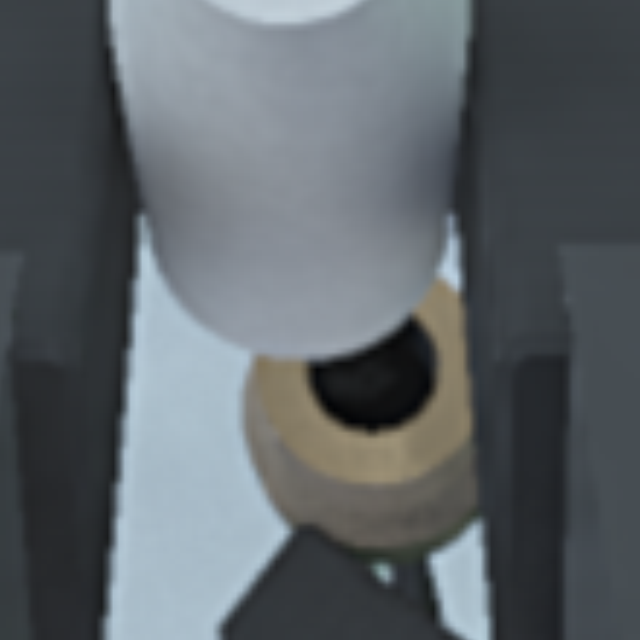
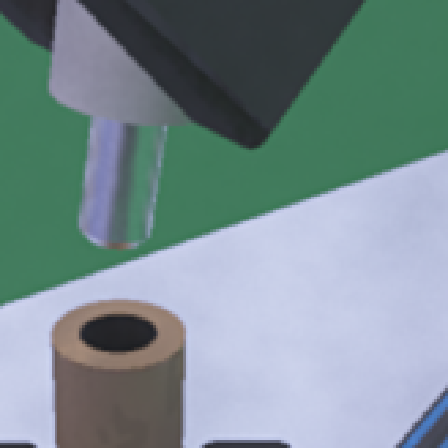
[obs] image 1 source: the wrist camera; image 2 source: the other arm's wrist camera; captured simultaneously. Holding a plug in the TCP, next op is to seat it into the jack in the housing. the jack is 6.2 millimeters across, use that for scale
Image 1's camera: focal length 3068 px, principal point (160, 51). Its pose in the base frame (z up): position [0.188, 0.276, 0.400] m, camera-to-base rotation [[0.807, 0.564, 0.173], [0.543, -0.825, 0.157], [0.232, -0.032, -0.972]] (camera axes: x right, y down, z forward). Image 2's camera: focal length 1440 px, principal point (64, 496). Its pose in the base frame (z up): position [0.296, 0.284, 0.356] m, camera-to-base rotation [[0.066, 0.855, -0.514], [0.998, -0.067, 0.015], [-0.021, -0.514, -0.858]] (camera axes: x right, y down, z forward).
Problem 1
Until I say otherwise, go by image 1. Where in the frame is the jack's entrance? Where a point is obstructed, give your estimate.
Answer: (372, 367)
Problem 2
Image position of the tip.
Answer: (302, 304)
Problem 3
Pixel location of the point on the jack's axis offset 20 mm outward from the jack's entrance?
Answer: (364, 287)
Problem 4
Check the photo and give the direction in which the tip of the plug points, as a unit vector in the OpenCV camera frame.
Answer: [0.06, 0.41, 0.91]
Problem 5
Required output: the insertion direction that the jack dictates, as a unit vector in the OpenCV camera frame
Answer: [0.08, 0.25, 0.96]
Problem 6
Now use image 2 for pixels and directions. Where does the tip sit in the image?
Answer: (113, 239)
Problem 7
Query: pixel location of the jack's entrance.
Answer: (118, 333)
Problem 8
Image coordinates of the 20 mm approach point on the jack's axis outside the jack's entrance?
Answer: (116, 81)
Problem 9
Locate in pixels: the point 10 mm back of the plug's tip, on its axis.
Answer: (131, 111)
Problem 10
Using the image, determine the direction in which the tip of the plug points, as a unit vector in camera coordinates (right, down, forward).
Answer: [-0.11, 0.84, 0.53]
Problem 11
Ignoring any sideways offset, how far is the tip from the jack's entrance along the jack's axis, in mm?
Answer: 6.3 mm
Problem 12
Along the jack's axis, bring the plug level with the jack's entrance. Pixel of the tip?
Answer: (113, 311)
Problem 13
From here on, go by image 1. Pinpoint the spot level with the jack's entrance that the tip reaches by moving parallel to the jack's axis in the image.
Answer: (308, 329)
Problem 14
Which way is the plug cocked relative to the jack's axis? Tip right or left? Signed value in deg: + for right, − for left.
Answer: -1
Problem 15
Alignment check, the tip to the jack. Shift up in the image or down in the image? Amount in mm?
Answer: down, 1.8 mm
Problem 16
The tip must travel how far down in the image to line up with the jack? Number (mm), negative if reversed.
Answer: 1.8
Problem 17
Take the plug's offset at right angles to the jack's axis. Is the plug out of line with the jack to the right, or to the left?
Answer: left
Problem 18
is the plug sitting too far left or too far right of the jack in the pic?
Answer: too far left
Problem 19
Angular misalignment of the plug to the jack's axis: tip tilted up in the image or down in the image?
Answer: down
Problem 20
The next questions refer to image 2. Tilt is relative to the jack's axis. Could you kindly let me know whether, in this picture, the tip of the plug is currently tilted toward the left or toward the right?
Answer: The tip is tilted toward the left.
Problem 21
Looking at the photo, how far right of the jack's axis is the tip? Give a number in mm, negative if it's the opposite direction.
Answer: -0.3
